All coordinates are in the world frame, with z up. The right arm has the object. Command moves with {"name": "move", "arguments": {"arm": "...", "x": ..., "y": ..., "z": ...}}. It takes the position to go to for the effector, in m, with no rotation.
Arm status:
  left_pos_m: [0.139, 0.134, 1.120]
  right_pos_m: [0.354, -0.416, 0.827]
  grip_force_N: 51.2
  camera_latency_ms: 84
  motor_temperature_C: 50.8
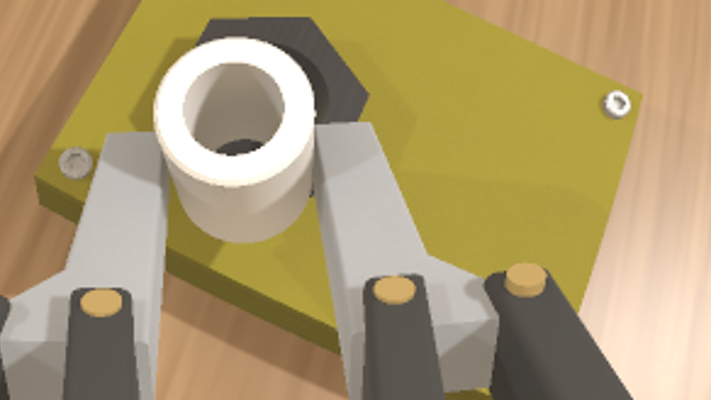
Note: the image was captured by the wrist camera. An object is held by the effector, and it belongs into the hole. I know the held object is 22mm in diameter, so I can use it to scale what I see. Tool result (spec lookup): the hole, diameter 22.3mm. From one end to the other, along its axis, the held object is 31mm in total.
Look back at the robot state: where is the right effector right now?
[0.354, -0.416, 0.827]
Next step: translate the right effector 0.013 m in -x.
{"name": "move", "arguments": {"arm": "right", "x": 0.341, "y": -0.416, "z": 0.827}}
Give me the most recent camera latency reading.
84 ms
